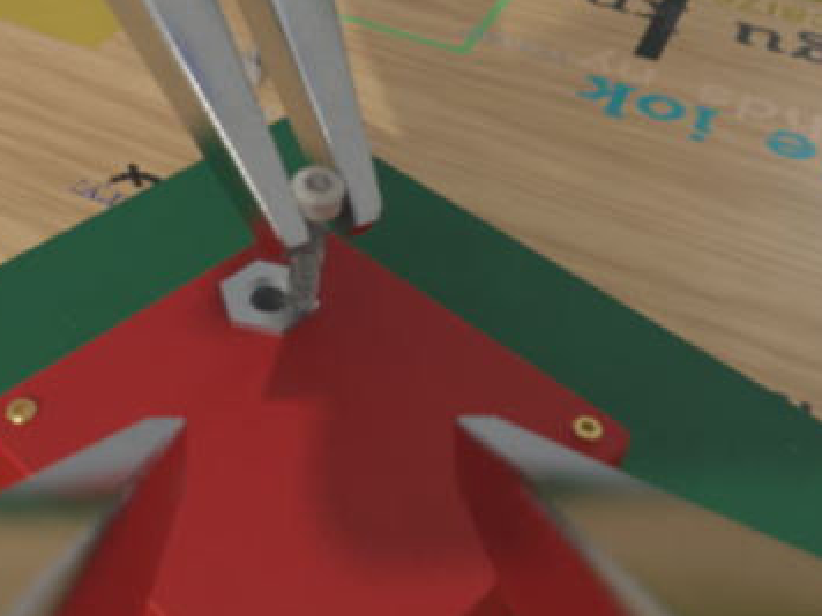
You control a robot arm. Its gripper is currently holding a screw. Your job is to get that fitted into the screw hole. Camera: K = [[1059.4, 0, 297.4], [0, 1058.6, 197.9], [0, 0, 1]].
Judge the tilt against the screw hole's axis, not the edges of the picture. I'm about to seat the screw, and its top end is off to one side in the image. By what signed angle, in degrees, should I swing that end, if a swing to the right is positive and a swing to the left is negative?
-3°

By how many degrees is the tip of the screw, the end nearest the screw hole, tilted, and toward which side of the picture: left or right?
3° to the left

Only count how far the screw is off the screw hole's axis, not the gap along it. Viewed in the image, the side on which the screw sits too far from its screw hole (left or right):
Right

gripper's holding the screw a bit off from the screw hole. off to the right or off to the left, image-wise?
to the right

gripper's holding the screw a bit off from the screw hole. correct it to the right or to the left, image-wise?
to the left

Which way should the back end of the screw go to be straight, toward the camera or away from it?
Away from the camera, by 7°.

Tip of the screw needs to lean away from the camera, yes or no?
No

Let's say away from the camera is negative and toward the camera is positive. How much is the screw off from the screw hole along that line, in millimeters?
+2 mm
